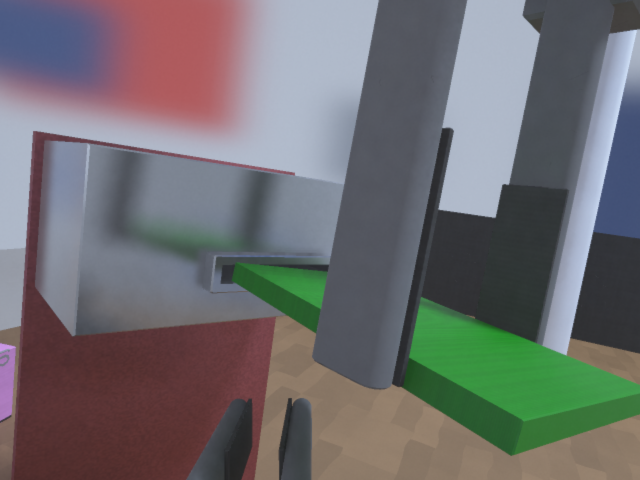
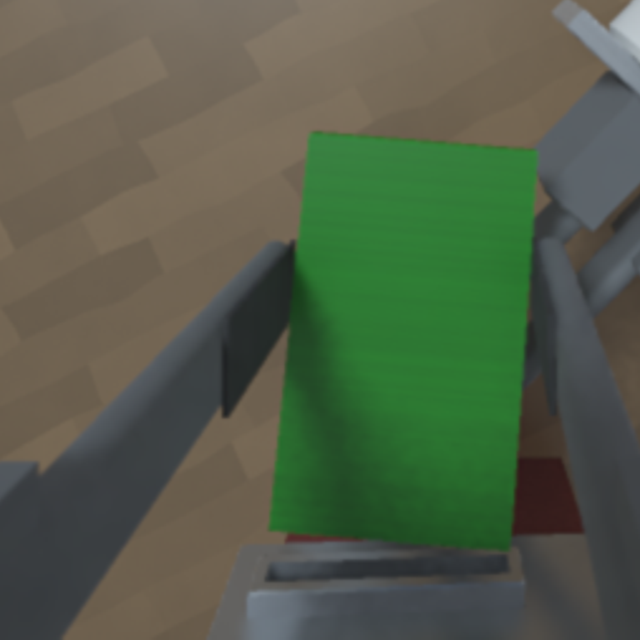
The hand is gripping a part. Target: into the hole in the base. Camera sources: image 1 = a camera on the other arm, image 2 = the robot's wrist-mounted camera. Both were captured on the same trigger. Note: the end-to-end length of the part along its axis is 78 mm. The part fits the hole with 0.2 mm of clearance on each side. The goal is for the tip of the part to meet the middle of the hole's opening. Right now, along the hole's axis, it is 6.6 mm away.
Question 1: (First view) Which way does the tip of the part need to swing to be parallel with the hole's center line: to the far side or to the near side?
near side
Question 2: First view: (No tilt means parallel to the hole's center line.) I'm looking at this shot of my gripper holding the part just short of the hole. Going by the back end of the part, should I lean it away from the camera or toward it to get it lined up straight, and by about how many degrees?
Away from the camera, 2.8°
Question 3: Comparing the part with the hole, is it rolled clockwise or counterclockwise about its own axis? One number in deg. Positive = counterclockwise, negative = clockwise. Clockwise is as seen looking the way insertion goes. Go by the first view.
-4.6
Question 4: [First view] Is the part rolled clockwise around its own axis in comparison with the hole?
yes
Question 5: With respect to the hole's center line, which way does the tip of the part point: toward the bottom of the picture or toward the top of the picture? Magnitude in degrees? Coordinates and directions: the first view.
up, 3.2°
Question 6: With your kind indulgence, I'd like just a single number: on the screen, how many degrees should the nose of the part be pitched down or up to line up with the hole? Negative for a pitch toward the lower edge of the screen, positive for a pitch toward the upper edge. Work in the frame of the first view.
-3.2°
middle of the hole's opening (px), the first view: (293, 273)
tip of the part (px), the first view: (307, 277)
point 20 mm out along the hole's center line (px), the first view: (339, 290)
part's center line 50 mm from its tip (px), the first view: (449, 346)
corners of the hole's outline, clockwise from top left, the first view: (222, 264), (351, 264), (349, 279), (220, 284)
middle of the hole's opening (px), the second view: (389, 567)
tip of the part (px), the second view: (390, 534)
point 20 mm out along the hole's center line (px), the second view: (392, 464)
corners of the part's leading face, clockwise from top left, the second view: (275, 516), (508, 536), (509, 552), (268, 531)
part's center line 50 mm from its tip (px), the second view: (412, 276)
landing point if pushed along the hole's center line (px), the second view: (389, 568)
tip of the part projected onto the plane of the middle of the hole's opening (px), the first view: (293, 272)
